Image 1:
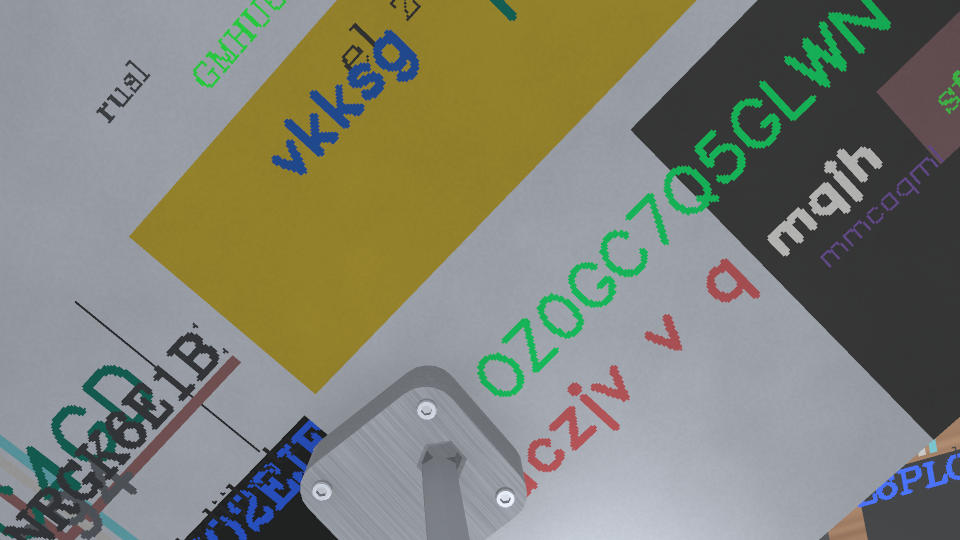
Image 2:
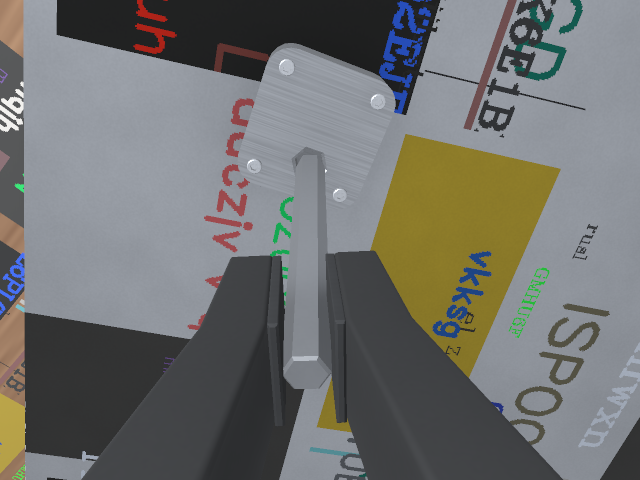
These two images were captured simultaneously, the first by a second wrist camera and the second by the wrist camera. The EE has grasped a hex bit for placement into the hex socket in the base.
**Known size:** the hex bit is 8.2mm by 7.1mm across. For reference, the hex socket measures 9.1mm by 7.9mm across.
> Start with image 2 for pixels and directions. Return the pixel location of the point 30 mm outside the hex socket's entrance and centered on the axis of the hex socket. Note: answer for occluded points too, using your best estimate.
(311, 202)
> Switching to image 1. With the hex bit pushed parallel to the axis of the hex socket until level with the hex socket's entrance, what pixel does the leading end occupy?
(439, 464)
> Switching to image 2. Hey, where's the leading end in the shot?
(310, 165)
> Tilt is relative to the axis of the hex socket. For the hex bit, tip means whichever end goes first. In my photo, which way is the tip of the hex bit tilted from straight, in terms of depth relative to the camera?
Toward the camera
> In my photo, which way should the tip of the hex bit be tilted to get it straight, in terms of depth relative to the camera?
Away from the camera
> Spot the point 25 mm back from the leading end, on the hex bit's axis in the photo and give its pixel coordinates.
(309, 206)
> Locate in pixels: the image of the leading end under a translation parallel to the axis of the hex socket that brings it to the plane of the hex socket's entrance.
(310, 162)
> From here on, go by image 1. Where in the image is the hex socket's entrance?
(441, 462)
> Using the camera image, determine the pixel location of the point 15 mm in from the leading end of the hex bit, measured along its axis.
(443, 504)
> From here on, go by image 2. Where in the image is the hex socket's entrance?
(309, 164)
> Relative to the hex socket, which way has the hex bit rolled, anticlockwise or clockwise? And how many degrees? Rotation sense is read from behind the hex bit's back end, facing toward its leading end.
Anticlockwise, 22 degrees
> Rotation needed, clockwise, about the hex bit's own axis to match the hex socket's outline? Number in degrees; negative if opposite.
22
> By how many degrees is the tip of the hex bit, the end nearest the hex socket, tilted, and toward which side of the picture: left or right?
2° to the right
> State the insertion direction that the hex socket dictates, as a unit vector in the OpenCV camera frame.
[-0.04, -0.43, 0.90]
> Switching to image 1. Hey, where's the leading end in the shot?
(438, 472)
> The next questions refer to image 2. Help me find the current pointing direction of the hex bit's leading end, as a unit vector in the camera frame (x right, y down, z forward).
[-0.01, -0.52, 0.85]
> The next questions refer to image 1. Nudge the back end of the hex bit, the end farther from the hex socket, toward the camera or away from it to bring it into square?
Away from it
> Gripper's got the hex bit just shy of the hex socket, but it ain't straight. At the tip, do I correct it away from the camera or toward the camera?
Toward
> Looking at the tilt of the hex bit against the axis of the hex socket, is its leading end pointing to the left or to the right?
Left
